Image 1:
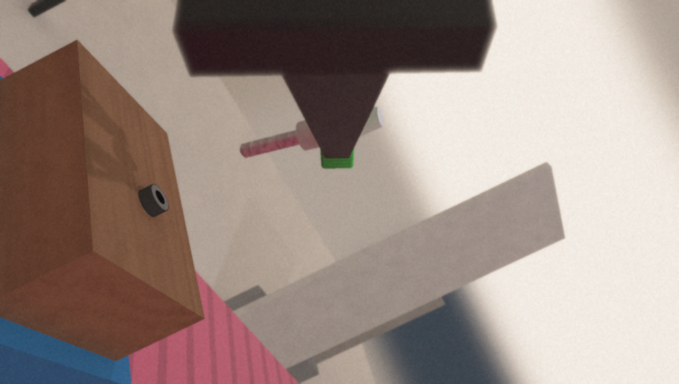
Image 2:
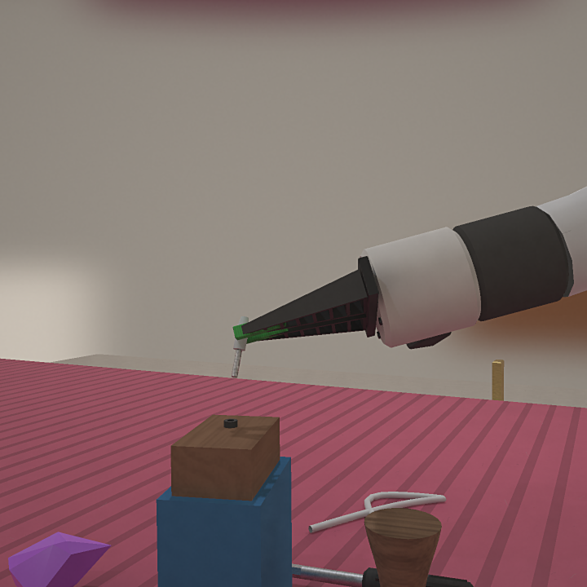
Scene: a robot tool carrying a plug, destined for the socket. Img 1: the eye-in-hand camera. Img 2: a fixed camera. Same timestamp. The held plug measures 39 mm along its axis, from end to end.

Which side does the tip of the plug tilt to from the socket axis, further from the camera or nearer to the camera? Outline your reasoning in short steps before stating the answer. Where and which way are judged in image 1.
If it were straight, the plug would be seen about 79° from end-on
It's seen about 61° from end-on
Its rear end leans 79 - 61 = 18° nearer to the camera, so its tip points further from the camera
So: further
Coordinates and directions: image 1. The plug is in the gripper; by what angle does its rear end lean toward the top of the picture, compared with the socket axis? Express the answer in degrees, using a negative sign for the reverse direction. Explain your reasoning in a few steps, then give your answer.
Tip at (242, 151)
30 mm back along its center line: (345, 125)
If it were straight, that would be at (342, 101)
The difference has a component of 22.3 px toward the bottom of the picture
At about 3.9 px/mm, that's 22.3 / 3.9 = 5.7 mm
Its rear end leans asin(5.7 / 30) = 11° that way, so its tip points toward the top of the picture
So: -11
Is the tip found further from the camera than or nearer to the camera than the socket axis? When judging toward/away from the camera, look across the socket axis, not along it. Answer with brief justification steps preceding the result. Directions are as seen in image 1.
Image 1: tip at (242, 151), socket at (160, 197)
Image 2: tip at (234, 377), socket at (230, 420)
Let g be the gap along the axis, d the offset away from image 1's camera, and s the offset downward in image 1
s ≈ -1.2 mm
In image 1 it looks 24.4 mm out along the axis: 0.94 g + 0.35 d = 24.4
In image 2 it looks 2.5 mm across the axis (right is positive): -0.89 d - 0.45 s = 2.5
Solving: g = 26.8 mm, d = -2.2 mm
So: nearer
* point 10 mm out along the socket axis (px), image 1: (191, 181)
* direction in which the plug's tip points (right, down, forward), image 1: [-0.92, 0.19, 0.34]
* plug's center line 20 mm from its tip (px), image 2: (239, 346)
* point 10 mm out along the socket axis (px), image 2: (230, 404)
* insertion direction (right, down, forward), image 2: [0.01, 1.00, 0.04]
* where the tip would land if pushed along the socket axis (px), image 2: (234, 420)
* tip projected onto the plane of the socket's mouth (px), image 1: (155, 194)
